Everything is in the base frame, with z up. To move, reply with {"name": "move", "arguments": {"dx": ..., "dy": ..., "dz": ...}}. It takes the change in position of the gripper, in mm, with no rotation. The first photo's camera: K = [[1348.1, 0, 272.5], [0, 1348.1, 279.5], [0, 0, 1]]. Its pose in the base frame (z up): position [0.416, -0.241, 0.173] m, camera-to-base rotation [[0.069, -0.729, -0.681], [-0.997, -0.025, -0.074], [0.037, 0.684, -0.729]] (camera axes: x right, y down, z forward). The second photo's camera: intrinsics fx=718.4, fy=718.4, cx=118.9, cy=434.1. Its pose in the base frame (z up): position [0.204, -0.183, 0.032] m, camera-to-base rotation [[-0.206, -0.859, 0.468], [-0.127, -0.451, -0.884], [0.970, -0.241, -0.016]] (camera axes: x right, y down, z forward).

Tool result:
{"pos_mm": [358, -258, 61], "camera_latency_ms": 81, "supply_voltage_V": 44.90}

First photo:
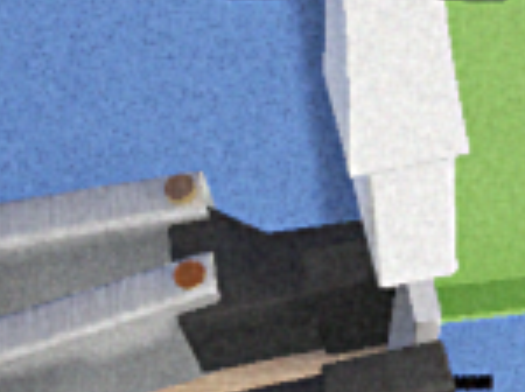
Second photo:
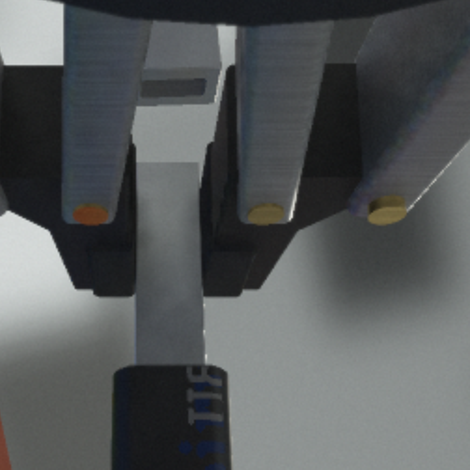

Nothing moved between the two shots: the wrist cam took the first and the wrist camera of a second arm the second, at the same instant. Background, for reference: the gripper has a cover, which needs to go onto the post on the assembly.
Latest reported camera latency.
81 ms
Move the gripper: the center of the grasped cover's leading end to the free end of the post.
{"name": "move", "arguments": {"dx": -14, "dy": -5, "dz": -5}}
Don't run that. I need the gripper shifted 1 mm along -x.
{"name": "move", "arguments": {"dx": -1, "dy": 0, "dz": 0}}
